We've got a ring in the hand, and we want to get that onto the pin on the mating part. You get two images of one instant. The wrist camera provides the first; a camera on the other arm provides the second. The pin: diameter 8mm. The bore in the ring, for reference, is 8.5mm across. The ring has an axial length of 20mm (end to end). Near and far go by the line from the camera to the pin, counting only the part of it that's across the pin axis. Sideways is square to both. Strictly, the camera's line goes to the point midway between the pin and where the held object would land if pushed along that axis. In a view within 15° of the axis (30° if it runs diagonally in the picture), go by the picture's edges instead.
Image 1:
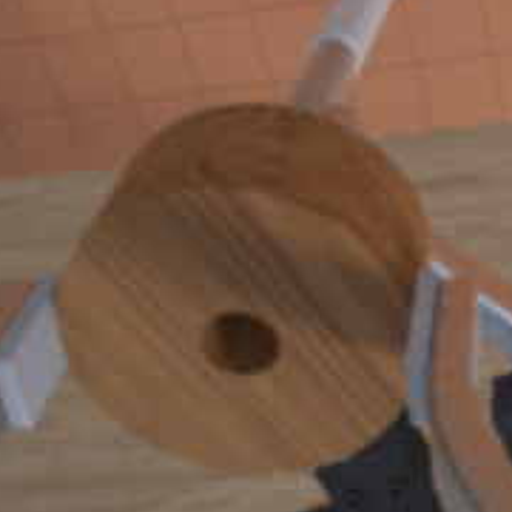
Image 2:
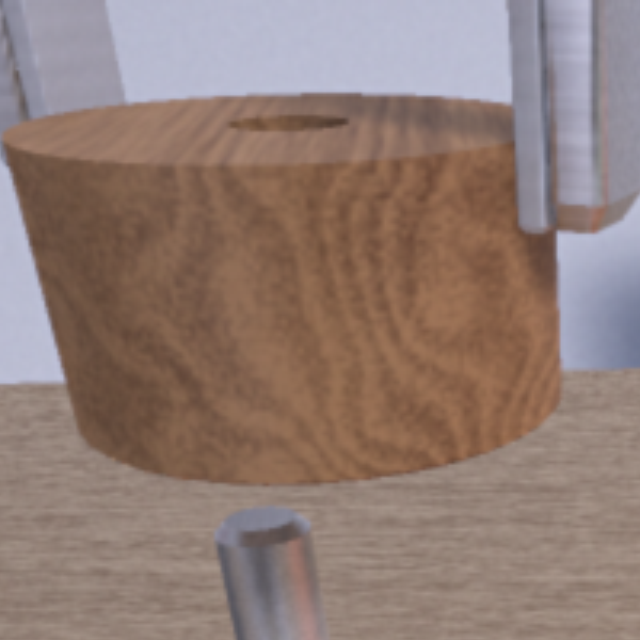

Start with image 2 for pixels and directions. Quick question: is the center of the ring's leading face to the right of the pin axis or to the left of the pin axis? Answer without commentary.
Right

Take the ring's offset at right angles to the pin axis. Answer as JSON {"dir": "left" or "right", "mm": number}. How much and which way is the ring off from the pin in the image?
{"dir": "right", "mm": 7}

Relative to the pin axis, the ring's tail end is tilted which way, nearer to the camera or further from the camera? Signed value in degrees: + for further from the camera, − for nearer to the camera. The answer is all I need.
-3

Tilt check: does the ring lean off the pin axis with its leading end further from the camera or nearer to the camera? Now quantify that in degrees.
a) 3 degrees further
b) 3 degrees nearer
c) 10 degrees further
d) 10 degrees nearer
a

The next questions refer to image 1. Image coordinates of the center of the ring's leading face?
(275, 245)

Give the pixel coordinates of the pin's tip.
(246, 227)

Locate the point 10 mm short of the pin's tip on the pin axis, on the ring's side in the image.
(225, 266)

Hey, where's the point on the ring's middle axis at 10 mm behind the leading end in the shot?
(258, 292)

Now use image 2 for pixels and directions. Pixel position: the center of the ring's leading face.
(327, 398)

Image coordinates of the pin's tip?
(260, 518)

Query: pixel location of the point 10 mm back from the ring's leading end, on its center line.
(309, 267)

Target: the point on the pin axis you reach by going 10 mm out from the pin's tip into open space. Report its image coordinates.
(237, 398)

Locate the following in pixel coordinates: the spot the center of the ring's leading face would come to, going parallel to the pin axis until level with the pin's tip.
(345, 514)

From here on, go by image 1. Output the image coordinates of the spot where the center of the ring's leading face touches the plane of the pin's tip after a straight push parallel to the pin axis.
(292, 207)
